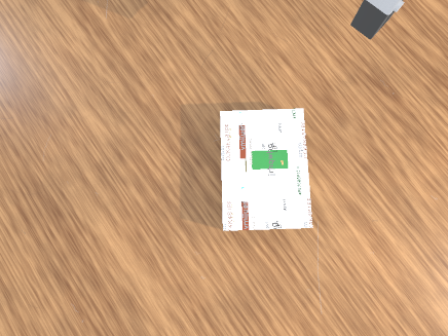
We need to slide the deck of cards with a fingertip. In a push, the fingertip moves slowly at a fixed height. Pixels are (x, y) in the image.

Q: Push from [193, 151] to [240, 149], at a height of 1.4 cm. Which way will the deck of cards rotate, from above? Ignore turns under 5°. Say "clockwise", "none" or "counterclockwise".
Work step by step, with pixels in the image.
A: In the image, it goes mostly right.
The center of mass is at [263, 169].
The push's line passes above the center of mass.
Pushing right, above the center of mass, turns it clockwise.
Answer: clockwise
